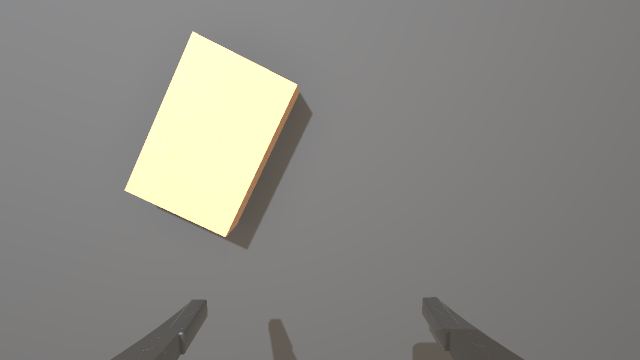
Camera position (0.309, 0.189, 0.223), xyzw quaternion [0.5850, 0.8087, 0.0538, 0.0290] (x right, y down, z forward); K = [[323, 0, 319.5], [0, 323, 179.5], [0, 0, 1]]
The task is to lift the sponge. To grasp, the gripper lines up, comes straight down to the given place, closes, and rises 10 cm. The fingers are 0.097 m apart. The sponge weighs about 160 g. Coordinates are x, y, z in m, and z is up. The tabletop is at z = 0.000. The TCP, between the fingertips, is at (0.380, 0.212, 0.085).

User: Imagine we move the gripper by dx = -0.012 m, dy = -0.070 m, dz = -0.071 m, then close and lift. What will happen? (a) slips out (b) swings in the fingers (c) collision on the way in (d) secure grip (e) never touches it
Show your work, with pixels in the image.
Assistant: Open fingertips: (144, 204) and (293, 204)
Their height above the table: 0.014 m
Way in: clear.
The fingers overlap it by 0.014 m from their tips.
They meet a corner or a slope.
That's too steep for friction to hold.
Answer: a

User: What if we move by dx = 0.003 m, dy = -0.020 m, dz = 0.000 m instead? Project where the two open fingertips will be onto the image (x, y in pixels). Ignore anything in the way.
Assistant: (163, 300) and (379, 298)

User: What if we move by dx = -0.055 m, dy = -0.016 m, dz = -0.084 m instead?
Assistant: (247, 165) and (388, 165)

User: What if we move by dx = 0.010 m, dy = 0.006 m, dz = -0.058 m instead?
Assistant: (242, 277) and (394, 276)

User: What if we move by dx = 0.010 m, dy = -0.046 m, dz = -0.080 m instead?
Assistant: (177, 242) and (317, 241)

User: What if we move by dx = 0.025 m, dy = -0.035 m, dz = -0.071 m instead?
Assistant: (181, 273) and (326, 271)

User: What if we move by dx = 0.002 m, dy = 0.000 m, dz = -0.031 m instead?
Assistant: (225, 282) and (402, 281)

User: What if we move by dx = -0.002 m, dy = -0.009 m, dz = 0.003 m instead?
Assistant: (187, 301) and (407, 299)

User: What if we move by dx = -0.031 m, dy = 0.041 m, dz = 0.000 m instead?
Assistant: (316, 271) and (531, 270)
